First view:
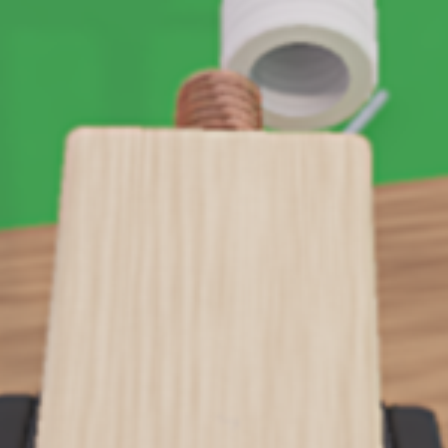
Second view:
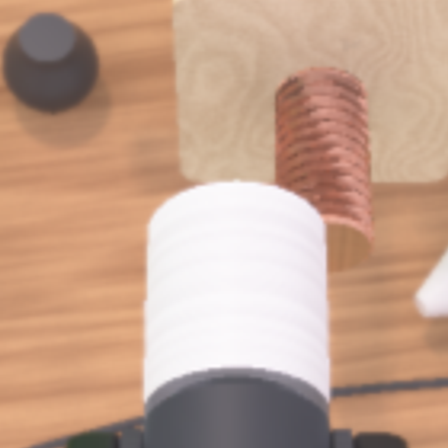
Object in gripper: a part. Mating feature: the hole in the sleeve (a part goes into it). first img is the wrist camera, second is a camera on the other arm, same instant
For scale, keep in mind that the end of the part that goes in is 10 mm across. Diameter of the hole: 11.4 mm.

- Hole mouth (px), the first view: (298, 80)
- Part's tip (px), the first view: (219, 99)
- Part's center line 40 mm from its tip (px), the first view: (210, 392)
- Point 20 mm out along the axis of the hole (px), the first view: (300, 218)
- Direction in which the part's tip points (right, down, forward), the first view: [0.04, -0.84, 0.54]
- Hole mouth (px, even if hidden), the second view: (236, 232)
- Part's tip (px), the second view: (325, 248)
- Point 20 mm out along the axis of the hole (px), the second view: (236, 70)
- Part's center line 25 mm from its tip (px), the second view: (319, 51)
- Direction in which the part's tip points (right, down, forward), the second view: [0.00, 0.90, -0.44]
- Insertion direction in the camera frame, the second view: [0.00, 0.90, -0.44]
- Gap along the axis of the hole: 0.2 mm
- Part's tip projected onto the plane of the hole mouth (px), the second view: (325, 249)
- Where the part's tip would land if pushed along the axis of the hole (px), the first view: (219, 98)
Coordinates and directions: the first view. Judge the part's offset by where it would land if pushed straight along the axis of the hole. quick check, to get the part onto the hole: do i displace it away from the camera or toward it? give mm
toward the camera, 2.8 mm
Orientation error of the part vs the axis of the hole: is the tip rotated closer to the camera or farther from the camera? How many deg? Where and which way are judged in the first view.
0°
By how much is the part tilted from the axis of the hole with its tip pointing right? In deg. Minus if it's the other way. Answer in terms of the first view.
0
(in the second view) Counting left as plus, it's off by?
-8.7 mm
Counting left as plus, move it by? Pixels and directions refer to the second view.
8.7 mm
